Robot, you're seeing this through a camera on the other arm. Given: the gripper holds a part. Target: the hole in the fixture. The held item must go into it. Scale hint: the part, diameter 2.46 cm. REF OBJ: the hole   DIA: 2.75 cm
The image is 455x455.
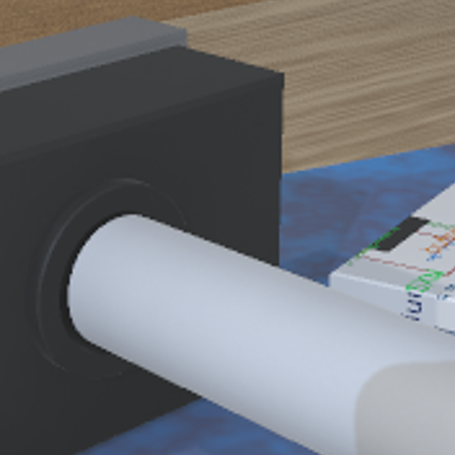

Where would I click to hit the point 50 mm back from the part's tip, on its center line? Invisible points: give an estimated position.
(324, 370)
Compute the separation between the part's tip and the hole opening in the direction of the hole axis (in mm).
1.6 mm
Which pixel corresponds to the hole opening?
(118, 283)
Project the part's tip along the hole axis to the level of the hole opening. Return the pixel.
(115, 279)
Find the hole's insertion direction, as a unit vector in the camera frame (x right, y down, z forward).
[-0.64, -0.38, 0.66]
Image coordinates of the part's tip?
(121, 281)
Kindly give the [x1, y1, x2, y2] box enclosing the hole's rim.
[59, 210, 173, 354]
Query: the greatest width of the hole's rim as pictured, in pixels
151 px
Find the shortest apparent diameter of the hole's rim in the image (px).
106 px
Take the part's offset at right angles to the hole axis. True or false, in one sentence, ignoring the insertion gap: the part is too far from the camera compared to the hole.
False, it is not too far from the camera.
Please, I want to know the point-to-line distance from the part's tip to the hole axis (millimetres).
1.3 mm
